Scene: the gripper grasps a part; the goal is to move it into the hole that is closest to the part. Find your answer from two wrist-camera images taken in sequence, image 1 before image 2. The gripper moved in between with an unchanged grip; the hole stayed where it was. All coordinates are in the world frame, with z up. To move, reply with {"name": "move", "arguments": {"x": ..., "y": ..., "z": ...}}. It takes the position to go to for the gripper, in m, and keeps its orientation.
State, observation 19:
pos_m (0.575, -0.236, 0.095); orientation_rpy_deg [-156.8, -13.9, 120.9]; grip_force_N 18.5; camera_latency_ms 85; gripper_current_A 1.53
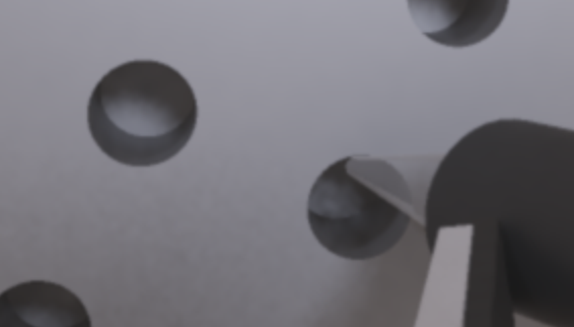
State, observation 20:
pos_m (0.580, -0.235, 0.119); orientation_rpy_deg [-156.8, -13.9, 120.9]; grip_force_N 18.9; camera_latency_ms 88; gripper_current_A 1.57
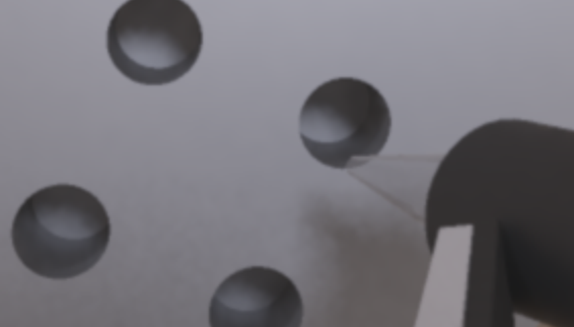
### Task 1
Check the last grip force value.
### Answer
18.9 N

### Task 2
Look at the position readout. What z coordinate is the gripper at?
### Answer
0.119
